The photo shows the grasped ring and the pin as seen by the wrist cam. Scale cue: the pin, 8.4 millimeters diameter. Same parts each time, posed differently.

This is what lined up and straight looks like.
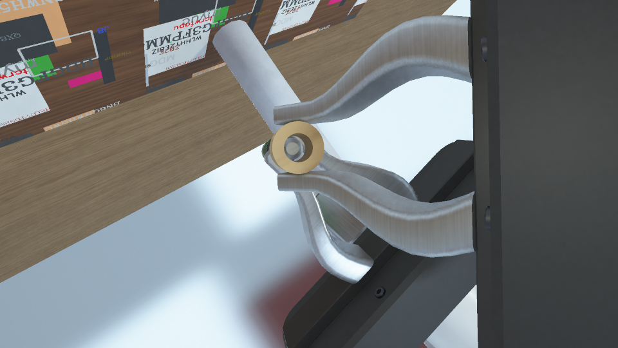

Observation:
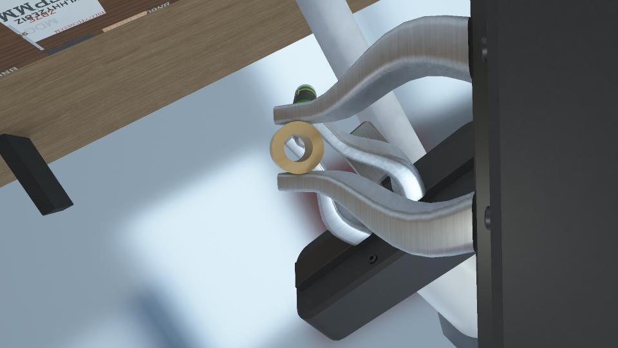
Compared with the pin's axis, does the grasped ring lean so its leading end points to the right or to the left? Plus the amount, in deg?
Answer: Left, 8 degrees
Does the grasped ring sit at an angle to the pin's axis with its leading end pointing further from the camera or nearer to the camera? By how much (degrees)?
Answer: Further, 19 degrees
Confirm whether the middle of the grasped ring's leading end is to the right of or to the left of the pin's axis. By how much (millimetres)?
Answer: Left, 4 mm
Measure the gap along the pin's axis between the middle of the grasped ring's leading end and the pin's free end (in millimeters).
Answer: 14 mm

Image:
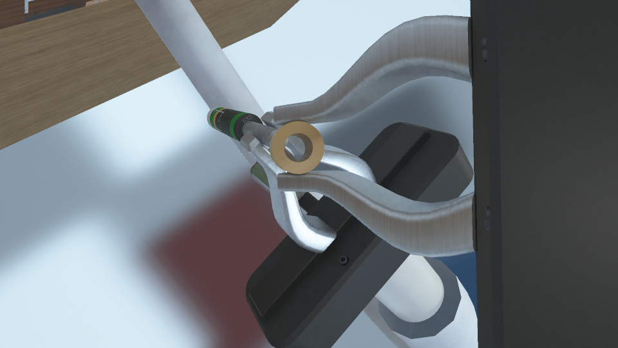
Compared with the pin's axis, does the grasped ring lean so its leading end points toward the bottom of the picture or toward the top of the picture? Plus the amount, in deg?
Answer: Down, 4 degrees
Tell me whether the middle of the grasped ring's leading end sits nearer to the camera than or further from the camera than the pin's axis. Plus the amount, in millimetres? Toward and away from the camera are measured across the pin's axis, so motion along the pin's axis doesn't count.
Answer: Further, 2 mm
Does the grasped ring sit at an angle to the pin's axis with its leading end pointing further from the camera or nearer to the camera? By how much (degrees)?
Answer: Further, 19 degrees
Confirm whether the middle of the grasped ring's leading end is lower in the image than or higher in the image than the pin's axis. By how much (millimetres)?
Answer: Lower, 1 mm
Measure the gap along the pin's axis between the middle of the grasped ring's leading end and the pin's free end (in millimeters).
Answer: 9 mm

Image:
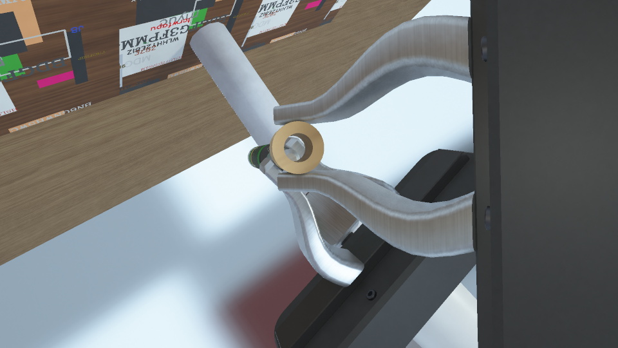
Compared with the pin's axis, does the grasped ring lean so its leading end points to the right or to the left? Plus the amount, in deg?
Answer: Right, 5 degrees
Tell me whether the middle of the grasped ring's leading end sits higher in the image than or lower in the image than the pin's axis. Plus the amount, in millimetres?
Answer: Higher, 4 mm
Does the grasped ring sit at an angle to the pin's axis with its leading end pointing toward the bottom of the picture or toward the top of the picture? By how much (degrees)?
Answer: 0 degrees
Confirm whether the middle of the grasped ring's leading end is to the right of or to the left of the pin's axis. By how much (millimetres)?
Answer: 0 mm
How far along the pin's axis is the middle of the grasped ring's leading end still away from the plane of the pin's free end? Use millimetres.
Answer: Can't tell exactly when looking along the axis: probably 4 to 18 mm. A look from the side would settle it.

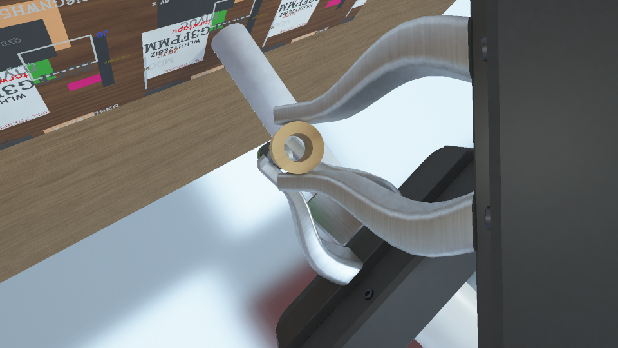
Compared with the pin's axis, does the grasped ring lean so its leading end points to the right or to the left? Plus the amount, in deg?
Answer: 0 degrees
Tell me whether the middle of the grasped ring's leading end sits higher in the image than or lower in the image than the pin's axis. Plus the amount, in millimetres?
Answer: Higher, 3 mm
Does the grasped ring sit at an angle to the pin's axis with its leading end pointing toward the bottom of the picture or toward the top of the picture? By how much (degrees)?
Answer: 0 degrees
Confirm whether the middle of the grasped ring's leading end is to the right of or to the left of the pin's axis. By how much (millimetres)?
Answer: Right, 3 mm
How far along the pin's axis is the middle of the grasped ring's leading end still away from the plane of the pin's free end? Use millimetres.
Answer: Can't tell exactly when looking along the axis: probably 4 to 18 mm. A look from the side would settle it.
